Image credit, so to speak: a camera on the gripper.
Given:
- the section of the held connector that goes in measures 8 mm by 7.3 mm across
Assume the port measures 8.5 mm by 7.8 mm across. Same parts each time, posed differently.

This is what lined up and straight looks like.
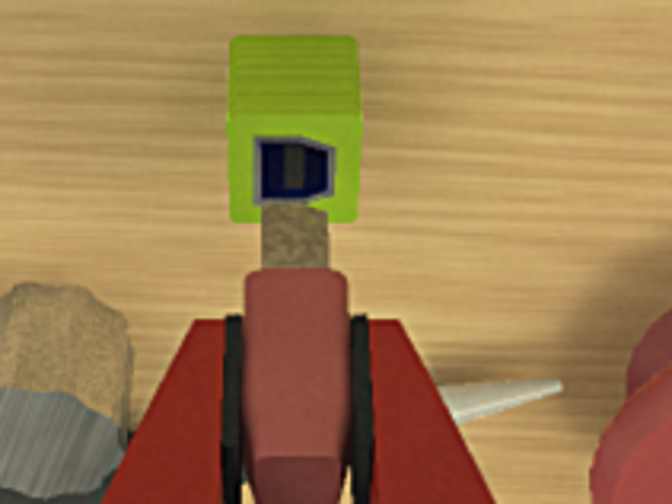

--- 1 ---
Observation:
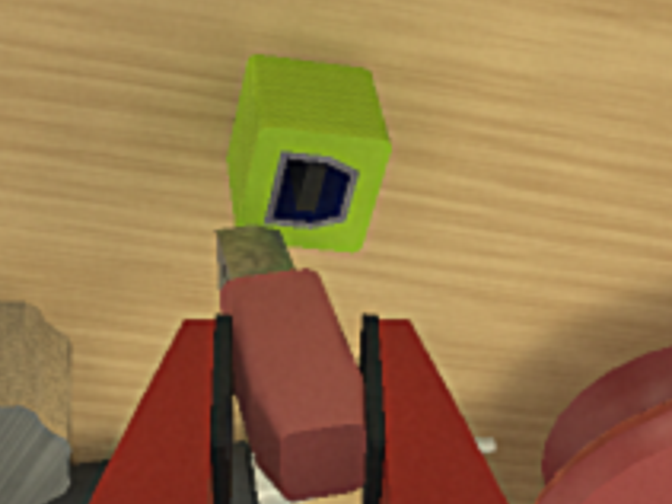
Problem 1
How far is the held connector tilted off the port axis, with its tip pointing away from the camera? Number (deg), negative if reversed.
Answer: 4

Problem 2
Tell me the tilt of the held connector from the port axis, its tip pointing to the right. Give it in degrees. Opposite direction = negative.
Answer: -7

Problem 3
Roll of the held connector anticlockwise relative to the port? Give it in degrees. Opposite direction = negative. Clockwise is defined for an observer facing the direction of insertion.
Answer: 12

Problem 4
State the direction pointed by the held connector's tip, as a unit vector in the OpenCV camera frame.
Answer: [-0.21, -0.62, 0.76]

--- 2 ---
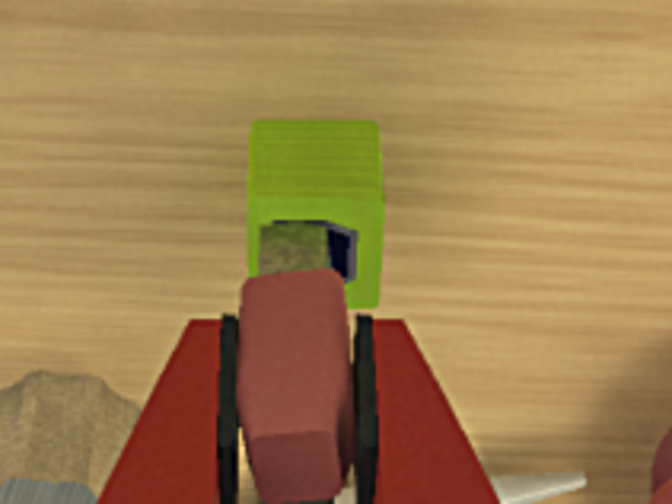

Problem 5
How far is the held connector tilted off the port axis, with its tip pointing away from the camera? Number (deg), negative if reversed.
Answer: 4

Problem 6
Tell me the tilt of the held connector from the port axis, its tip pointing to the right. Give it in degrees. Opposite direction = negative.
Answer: 0

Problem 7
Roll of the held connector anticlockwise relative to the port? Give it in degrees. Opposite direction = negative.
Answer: 8

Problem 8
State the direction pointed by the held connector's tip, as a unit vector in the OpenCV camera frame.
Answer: [0.01, -0.64, 0.77]
